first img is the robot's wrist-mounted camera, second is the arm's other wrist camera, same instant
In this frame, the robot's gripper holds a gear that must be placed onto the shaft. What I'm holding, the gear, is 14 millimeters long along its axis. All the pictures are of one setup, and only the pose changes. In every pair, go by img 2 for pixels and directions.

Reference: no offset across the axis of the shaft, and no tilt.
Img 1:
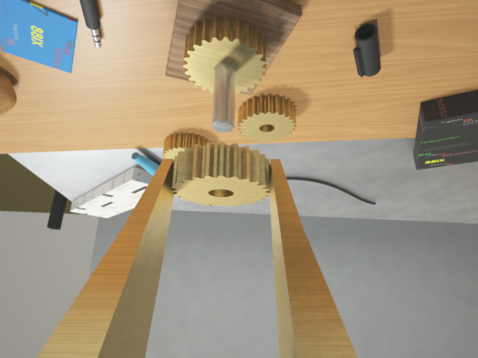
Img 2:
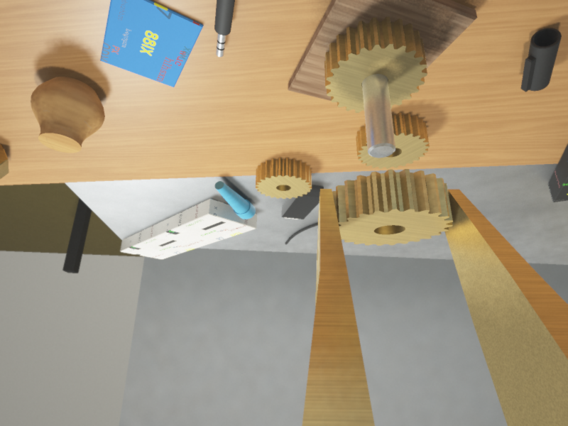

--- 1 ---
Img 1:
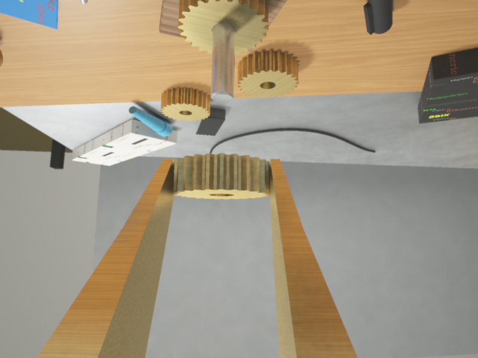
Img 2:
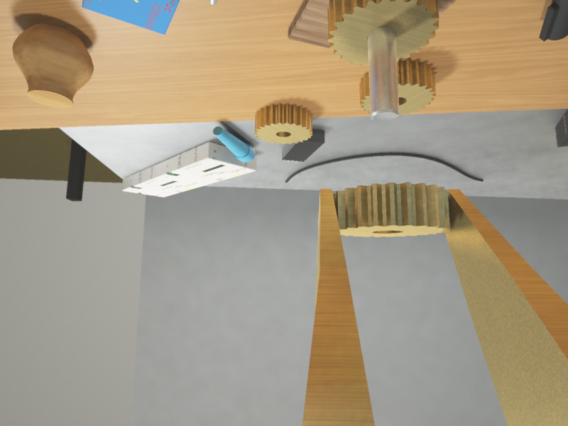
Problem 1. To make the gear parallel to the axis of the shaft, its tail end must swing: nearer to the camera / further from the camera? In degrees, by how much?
0°

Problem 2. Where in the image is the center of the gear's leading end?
(386, 195)

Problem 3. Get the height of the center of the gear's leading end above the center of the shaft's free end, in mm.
29.7

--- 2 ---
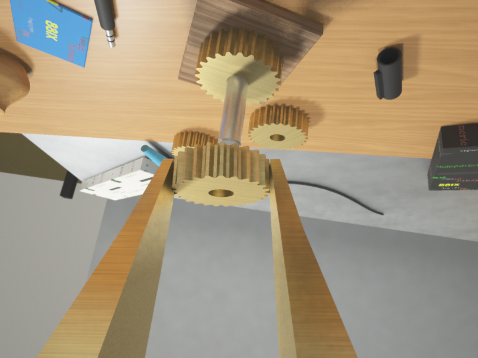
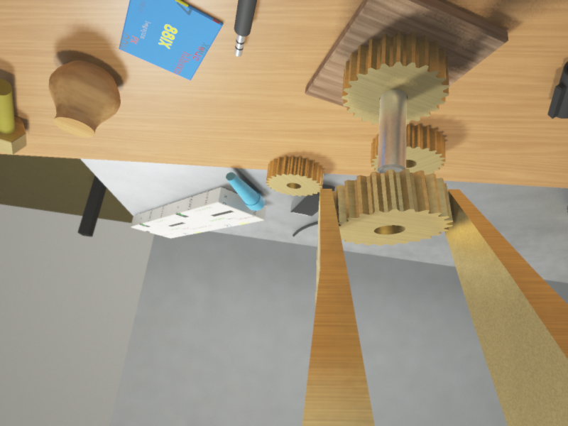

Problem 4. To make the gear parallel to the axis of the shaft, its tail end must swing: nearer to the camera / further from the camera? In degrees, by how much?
1° further

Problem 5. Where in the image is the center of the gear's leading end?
(386, 195)

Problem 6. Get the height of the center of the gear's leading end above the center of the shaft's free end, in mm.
9.8

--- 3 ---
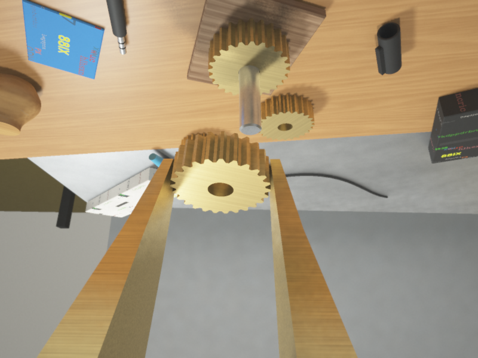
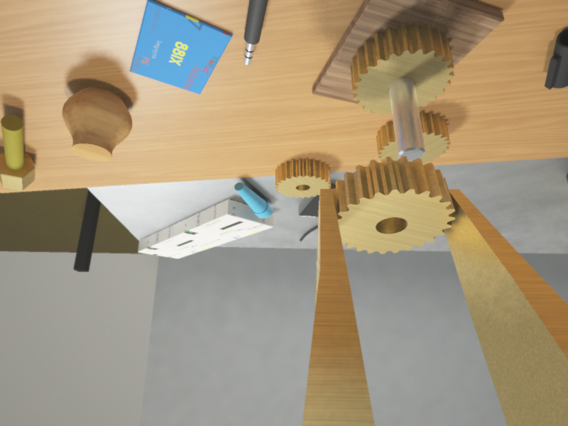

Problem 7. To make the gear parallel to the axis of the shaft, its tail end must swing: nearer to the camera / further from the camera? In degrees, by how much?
14° further

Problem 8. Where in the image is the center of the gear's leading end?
(385, 195)

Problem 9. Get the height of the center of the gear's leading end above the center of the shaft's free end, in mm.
18.3
